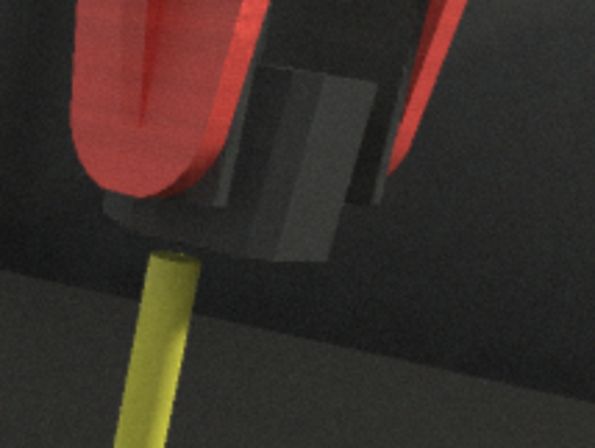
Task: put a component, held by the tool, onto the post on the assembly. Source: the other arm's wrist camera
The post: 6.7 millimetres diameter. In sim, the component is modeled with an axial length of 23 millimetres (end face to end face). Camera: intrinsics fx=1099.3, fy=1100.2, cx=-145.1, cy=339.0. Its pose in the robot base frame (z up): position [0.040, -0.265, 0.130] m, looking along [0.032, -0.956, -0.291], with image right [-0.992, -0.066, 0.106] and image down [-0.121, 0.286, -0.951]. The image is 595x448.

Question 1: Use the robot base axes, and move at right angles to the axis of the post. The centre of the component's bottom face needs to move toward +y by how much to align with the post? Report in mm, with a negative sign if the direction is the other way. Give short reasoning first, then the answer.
Move to the right ≈ -3.9 mm, along [-0.97, 0.25, 0.00]
Move further from the camera ≈ -3.1 mm, along [-0.25, -0.97, 0.00]
y: -3.9 × 0.25 + -3.1 × -0.97 = 2.0 mm
So: 2.0
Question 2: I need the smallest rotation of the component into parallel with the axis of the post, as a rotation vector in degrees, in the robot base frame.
[0, 3, 0]
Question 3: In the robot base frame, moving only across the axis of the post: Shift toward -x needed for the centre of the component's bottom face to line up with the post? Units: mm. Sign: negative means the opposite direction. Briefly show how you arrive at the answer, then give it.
Move to the right ≈ -3.9 mm, along [-0.97, 0.25, 0.00]
Move further from the camera ≈ -3.1 mm, along [-0.25, -0.97, 0.00]
x: -3.9 × -0.97 + -3.1 × -0.25 = 4.6 mm
So: -4.6
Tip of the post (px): (175, 257)
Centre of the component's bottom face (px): (211, 234)
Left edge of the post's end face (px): (150, 253)
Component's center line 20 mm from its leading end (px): (250, 85)
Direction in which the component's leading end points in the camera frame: [-0.15, 0.94, 0.30]
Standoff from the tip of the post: 3.3 mm
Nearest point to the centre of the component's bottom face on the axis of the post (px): (180, 233)
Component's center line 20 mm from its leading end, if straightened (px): (242, 84)
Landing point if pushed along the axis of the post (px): (206, 258)
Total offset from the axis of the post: 5.0 mm
